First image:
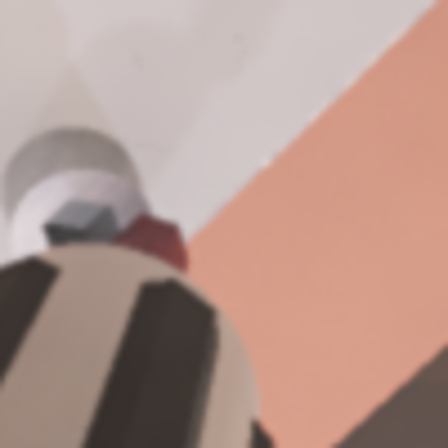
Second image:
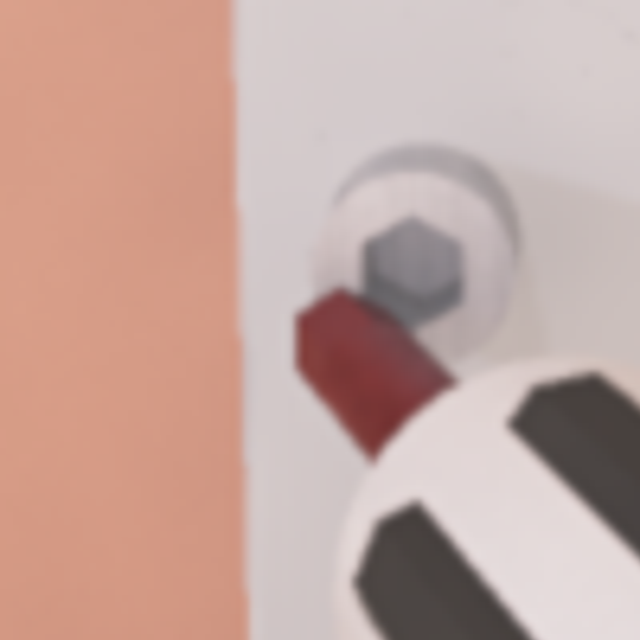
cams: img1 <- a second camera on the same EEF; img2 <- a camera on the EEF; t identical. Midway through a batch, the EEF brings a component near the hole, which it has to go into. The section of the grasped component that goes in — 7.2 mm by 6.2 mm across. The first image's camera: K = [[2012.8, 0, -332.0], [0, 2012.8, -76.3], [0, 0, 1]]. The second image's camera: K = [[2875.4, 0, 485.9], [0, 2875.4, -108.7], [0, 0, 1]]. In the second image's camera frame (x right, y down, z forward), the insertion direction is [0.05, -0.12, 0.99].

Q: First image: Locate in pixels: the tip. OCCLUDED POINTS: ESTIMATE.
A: [151, 248]
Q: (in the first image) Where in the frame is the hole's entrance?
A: [83, 234]
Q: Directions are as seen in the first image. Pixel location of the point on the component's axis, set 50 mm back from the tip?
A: [89, 417]
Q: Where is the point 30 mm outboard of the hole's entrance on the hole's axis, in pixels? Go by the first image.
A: [131, 405]
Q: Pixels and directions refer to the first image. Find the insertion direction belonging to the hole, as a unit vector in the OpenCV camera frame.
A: [0.06, -0.32, 0.95]
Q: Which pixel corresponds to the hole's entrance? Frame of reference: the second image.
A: [412, 273]
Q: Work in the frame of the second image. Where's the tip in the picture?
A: [338, 336]
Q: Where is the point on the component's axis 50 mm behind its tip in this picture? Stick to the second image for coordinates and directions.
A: [578, 604]
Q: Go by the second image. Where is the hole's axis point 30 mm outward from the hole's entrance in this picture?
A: [371, 407]
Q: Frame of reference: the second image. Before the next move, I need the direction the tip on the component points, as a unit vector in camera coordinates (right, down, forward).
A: [-0.29, -0.12, 0.95]
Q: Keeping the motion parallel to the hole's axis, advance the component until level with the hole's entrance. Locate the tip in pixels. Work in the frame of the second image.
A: [341, 328]
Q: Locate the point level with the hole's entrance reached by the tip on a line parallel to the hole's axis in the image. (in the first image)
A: [148, 237]
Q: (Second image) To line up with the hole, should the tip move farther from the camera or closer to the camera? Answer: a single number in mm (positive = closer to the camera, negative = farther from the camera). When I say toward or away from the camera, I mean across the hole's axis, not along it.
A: 5.1
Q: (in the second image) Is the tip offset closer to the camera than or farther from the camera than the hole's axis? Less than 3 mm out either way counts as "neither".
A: farther
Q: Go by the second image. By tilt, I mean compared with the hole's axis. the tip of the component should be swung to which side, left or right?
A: right
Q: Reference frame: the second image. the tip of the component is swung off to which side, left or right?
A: left
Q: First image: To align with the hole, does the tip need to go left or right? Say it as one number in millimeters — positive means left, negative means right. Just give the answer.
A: 5.7
